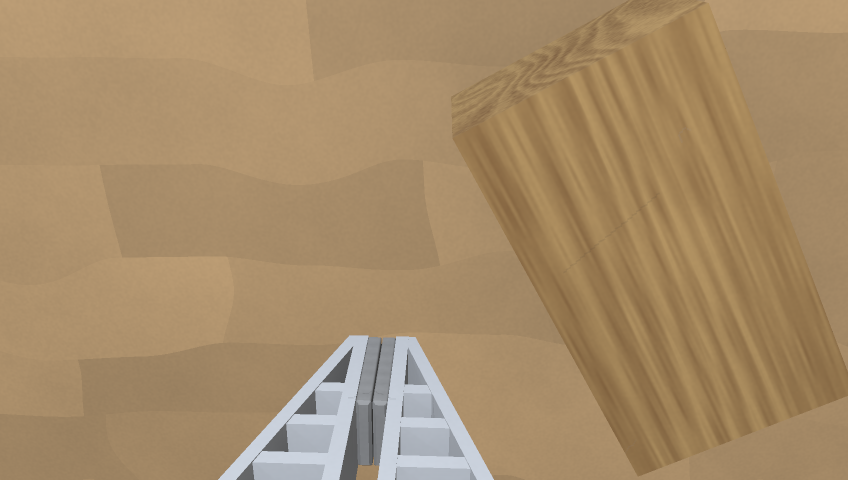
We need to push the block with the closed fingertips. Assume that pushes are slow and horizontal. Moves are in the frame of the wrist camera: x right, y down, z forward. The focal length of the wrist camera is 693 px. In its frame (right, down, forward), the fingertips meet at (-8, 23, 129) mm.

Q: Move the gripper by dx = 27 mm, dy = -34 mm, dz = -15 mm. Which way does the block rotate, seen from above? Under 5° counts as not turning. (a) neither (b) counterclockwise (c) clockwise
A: c
